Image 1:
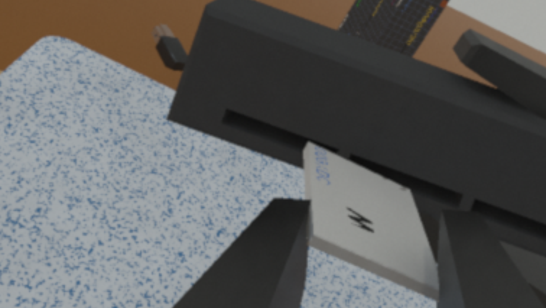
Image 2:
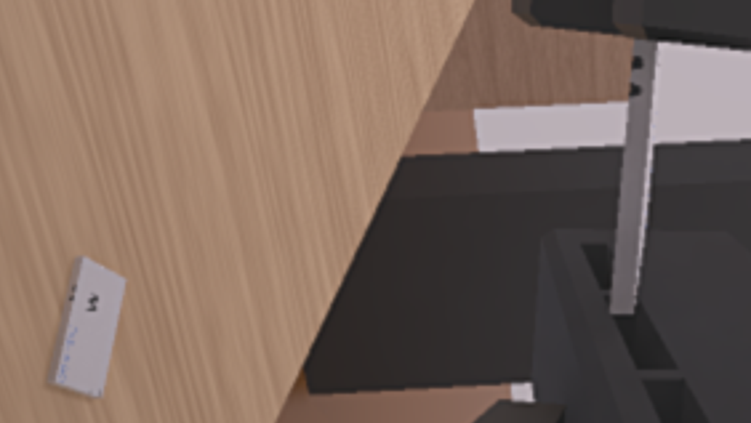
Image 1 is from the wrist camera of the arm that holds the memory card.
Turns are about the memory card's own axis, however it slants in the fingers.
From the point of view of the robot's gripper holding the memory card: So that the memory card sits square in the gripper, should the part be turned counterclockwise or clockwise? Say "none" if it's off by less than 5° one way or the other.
counterclockwise

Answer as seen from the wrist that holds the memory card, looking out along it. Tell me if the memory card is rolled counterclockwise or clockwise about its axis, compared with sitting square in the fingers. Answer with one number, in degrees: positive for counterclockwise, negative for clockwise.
-26
